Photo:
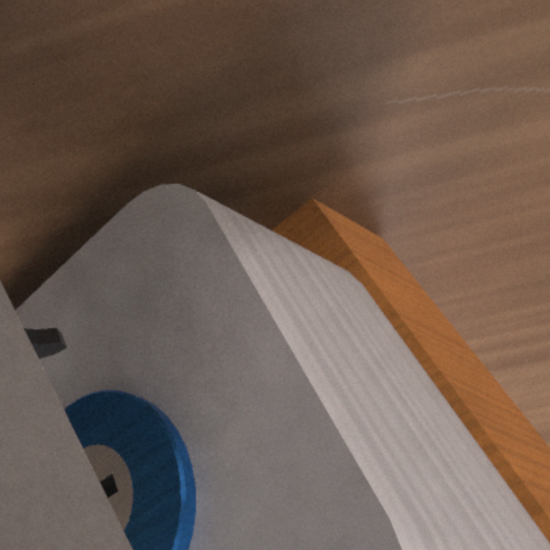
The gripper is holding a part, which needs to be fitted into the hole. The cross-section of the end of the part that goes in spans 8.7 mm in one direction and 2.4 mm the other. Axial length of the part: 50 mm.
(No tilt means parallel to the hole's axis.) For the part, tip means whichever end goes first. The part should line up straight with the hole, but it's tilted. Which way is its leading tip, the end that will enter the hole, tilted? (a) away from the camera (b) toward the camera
a
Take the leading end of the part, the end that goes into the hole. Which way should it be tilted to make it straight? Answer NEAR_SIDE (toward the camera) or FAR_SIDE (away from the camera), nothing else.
NEAR_SIDE
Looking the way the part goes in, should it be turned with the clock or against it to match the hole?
Against it
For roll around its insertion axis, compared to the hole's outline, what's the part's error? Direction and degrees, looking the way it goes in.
Clockwise 9°
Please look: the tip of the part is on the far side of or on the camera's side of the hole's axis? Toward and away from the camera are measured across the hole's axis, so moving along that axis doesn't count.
Far side
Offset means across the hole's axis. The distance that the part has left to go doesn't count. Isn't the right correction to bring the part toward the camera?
Yes
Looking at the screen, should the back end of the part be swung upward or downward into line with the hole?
upward
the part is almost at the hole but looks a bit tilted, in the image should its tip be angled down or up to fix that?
its tip should be angled down.
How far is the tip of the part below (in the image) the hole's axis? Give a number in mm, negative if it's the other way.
-20
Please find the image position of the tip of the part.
(58, 344)
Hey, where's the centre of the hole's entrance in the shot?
(93, 497)
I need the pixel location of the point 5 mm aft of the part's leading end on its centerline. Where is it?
(36, 342)
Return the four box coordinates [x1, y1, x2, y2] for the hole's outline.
[69, 472, 118, 520]
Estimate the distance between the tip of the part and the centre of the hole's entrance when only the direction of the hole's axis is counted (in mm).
7
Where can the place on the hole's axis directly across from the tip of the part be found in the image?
(58, 487)
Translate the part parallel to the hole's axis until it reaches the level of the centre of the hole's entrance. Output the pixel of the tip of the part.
(89, 355)
